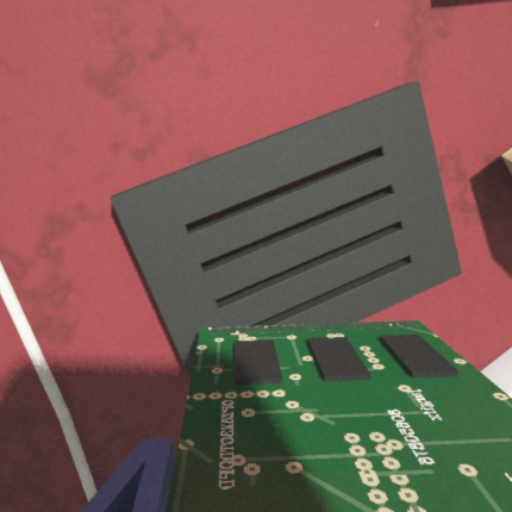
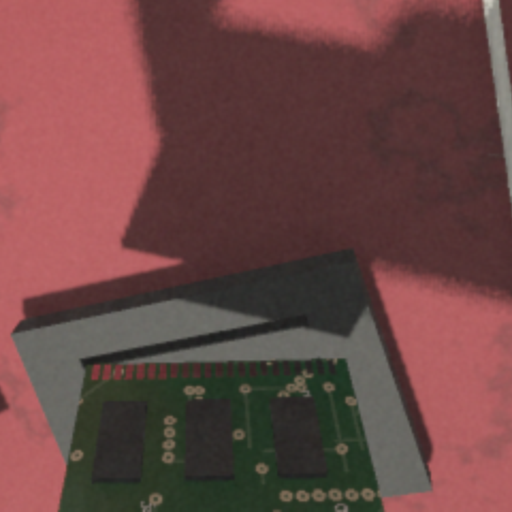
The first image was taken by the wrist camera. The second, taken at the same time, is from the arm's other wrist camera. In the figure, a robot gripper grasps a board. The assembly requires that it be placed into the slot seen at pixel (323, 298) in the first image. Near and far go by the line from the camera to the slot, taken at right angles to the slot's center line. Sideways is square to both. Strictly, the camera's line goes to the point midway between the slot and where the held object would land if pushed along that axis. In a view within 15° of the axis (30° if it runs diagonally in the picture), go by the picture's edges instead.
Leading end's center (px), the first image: [309, 327]
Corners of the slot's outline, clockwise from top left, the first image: [229, 335], [409, 255], [411, 263], [232, 343]
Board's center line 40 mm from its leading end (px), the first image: [368, 449]
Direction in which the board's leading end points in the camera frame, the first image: [-0.03, -0.14, 0.99]
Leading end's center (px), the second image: [216, 364]
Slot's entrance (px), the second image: [189, 343]
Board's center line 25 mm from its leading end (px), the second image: [219, 486]
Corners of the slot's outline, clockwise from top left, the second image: [79, 359], [304, 315], [308, 325], [83, 368]
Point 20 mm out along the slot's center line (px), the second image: [164, 419]
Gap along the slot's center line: 8.4 mm
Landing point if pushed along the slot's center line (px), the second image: [223, 334]
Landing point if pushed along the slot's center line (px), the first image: [296, 312]
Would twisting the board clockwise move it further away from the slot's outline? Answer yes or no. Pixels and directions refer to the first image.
Yes
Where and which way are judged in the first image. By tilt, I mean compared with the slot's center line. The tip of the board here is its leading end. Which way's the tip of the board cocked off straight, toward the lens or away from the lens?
Away
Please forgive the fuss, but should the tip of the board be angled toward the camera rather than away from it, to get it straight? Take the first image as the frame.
Yes
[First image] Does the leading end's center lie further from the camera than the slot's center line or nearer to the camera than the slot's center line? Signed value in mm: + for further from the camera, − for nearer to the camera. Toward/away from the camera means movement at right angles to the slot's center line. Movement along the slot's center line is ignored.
-2.7
